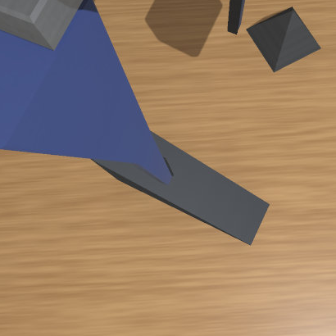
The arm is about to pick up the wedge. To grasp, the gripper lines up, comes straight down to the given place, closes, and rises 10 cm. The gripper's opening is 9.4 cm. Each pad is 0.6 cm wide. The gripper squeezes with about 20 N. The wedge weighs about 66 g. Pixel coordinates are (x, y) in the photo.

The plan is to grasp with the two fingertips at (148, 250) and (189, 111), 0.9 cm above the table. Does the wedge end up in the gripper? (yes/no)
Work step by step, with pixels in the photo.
Way in: clear.
The fingers overlap it by 2.6 cm from their tips.
Width at the pads: 3.0 cm
Once gripped, the pads press on it about 10° from head-on.
Weight: about 66 g
Center of mass: (170, 177), 0.2 cm horizontally from the middle of where it's gripped
The pads can hold that.
Answer: yes
